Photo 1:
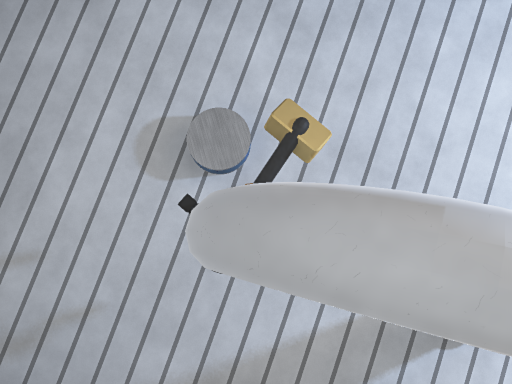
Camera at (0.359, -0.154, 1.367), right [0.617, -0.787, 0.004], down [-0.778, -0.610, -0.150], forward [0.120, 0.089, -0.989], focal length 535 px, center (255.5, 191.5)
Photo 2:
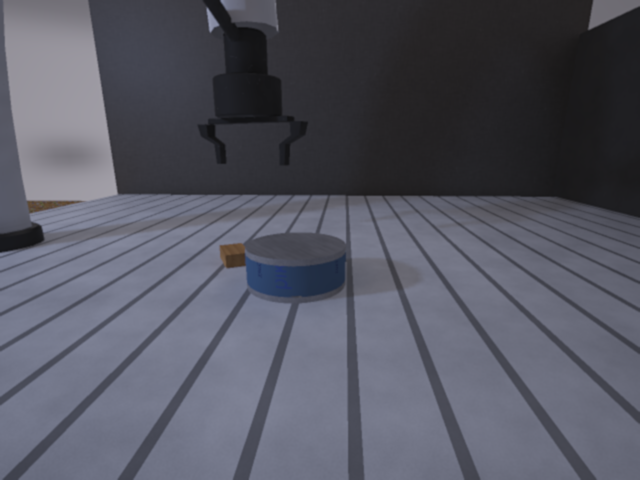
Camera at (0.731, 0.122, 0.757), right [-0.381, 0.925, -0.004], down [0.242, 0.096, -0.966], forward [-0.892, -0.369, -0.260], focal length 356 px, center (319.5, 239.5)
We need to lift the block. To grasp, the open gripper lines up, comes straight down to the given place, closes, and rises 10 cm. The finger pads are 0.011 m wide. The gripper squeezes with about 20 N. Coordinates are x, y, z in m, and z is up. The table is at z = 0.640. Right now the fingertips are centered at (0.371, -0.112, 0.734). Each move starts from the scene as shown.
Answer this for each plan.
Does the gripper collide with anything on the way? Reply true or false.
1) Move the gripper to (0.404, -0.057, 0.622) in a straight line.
true
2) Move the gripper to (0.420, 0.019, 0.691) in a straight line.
false
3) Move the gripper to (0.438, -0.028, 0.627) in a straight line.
true
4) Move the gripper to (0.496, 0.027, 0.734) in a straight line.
false
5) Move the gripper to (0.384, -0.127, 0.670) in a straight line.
false
